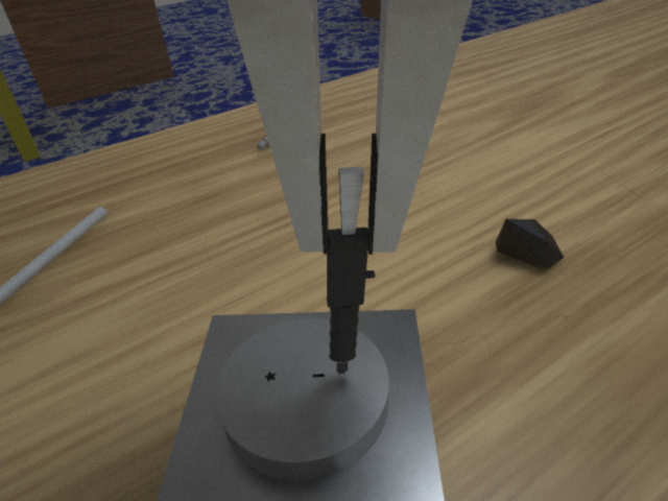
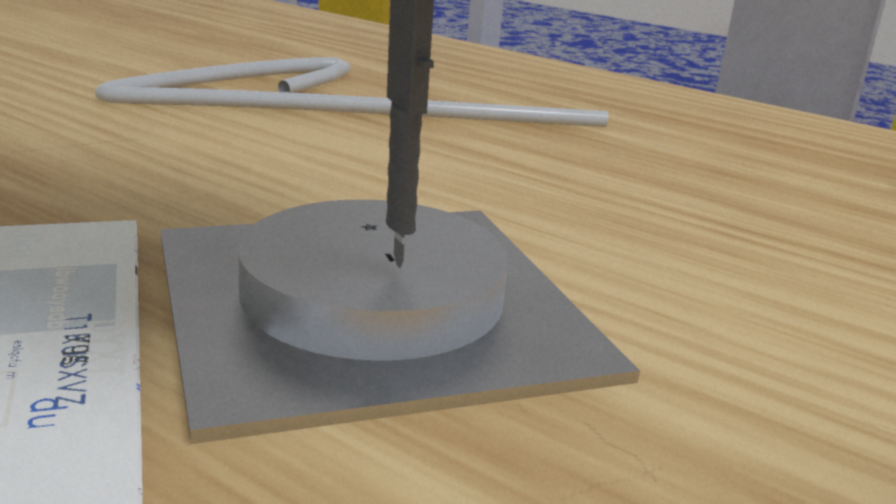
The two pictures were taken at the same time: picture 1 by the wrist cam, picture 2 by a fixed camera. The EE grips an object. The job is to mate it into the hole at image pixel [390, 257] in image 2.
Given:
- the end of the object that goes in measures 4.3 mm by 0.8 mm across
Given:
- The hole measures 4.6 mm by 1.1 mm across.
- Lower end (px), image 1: [341, 373]
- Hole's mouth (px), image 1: [318, 375]
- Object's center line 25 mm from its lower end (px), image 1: [343, 329]
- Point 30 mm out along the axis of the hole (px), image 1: [311, 320]
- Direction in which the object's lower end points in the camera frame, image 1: [-0.02, 0.76, 0.65]
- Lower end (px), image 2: [398, 266]
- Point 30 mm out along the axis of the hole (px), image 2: [396, 135]
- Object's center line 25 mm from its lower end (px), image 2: [403, 165]
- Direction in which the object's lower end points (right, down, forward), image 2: [-0.06, 0.87, 0.48]
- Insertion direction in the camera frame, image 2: [-0.07, 0.91, 0.40]
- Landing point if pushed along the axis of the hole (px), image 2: [398, 273]
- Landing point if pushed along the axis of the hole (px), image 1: [342, 376]
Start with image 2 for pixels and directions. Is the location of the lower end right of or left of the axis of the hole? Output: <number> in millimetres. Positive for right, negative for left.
+2.1
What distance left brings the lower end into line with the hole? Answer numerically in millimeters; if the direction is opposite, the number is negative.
+2.1
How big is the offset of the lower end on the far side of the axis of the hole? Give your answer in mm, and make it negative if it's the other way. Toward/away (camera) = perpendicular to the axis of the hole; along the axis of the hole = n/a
-8.7
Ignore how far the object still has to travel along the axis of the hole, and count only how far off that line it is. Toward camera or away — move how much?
8.7 mm away from the camera.
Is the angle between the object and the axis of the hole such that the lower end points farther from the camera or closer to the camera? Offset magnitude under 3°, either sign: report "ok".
Farther
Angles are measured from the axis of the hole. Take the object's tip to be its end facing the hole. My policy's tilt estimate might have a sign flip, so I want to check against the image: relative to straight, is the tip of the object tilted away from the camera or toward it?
The tip is tilted away from the camera.
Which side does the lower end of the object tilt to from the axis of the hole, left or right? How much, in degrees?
0.7° right
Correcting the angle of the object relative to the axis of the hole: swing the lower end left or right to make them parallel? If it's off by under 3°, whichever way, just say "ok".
ok
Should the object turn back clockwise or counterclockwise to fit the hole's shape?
clockwise
